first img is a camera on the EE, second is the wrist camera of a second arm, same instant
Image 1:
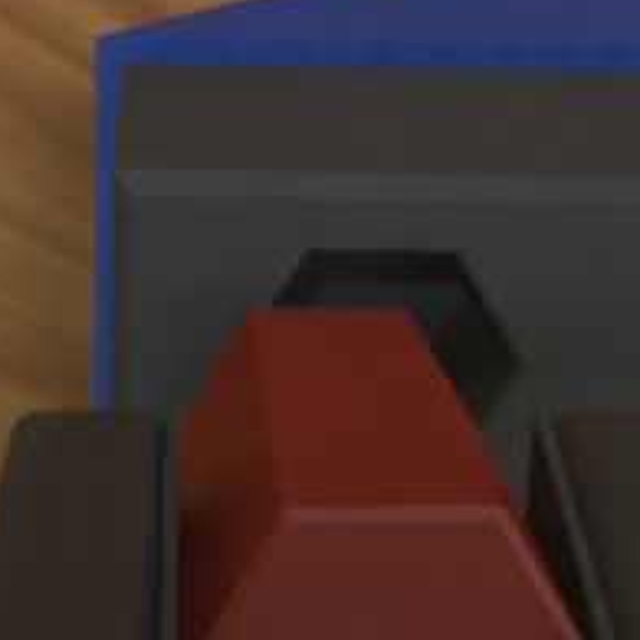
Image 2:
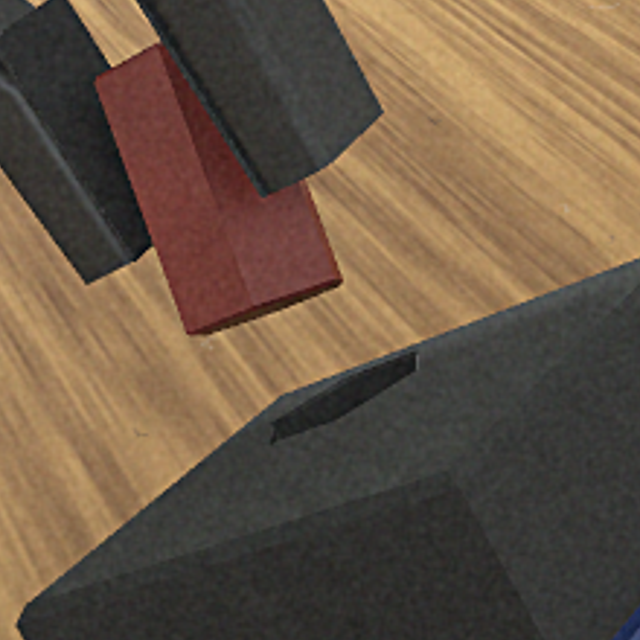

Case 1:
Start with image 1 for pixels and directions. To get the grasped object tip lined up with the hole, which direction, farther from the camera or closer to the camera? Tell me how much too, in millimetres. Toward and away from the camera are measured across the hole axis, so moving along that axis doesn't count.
2.9 mm farther

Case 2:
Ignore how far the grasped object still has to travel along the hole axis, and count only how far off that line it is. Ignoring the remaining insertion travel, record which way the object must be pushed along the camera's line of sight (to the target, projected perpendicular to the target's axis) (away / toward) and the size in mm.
Away, 2.9 mm

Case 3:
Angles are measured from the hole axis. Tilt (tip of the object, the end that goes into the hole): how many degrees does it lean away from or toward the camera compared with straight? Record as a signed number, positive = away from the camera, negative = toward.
13°

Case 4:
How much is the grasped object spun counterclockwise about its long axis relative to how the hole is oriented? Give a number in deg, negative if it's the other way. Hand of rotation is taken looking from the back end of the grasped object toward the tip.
1

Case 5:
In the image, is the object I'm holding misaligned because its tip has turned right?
No

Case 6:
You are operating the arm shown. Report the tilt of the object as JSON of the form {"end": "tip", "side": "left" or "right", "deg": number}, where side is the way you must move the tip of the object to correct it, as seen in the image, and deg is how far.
{"end": "tip", "side": "right", "deg": 3}

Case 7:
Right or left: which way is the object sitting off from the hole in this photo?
left

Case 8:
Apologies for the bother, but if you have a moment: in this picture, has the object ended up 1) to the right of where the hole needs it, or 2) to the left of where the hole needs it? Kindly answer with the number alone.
2
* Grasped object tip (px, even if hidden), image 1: [326, 440]
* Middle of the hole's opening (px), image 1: [376, 365]
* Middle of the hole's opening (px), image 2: [341, 397]
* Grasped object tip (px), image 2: [267, 311]
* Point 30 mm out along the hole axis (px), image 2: [217, 177]
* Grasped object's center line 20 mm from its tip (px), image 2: [210, 156]
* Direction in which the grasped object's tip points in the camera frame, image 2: [0.33, 0.94, -0.08]
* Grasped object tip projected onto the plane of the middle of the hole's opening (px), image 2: [318, 402]
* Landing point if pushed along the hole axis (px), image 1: [313, 340]

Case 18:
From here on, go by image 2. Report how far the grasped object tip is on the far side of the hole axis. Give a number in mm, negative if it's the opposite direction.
4.6

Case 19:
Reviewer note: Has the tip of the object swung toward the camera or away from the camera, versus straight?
The tip has swung 10° toward the camera.

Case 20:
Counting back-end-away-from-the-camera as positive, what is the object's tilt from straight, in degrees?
10 degrees

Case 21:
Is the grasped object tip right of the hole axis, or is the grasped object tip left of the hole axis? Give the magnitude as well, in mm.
2.6 mm left

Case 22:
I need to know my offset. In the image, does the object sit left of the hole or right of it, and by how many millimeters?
Left of it, 2.6 mm
